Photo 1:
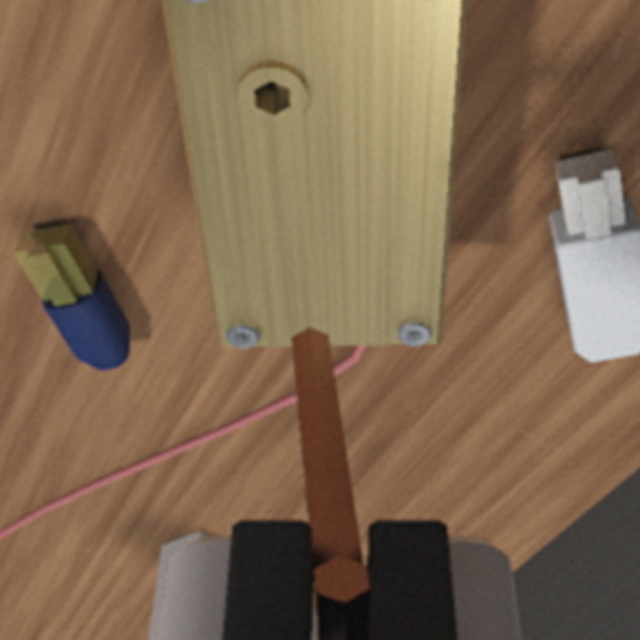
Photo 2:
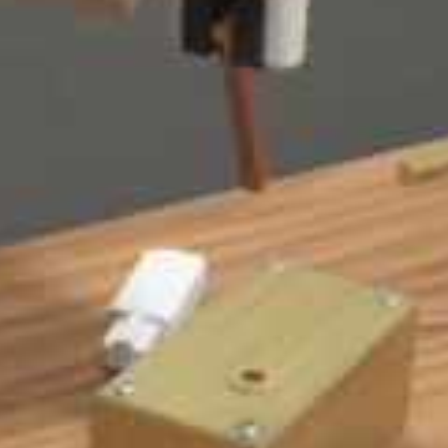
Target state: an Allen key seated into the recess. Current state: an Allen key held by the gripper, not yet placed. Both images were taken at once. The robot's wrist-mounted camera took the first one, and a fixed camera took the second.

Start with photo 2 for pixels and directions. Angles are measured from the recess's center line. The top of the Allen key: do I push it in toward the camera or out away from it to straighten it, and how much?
Out away from the camera, 9.0 degrees
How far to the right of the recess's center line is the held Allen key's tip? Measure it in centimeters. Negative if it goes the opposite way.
-0.20
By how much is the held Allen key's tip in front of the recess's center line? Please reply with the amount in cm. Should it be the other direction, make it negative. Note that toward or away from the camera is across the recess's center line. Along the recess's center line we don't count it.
-0.97
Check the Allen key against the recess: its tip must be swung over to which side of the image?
Left
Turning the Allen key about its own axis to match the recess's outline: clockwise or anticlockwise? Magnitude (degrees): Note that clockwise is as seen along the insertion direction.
1.3° anticlockwise
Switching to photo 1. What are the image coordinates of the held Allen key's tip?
(310, 343)
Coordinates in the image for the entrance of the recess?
(272, 98)
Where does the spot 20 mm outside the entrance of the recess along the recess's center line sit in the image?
(265, 181)
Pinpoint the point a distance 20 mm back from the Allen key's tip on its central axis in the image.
(323, 449)
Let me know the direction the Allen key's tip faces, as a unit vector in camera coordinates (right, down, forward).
[-0.10, -0.51, 0.85]
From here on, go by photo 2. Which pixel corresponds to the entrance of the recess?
(252, 376)
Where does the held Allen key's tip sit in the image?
(255, 187)
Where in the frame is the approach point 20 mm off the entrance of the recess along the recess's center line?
(257, 298)
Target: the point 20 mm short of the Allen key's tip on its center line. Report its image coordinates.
(242, 110)
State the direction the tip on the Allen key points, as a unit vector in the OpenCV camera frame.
[0.20, 0.74, 0.65]
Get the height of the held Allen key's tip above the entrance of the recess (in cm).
4.24
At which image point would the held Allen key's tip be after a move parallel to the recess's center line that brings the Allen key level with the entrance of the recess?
(245, 354)
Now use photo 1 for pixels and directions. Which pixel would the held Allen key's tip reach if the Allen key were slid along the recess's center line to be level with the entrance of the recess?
(316, 139)
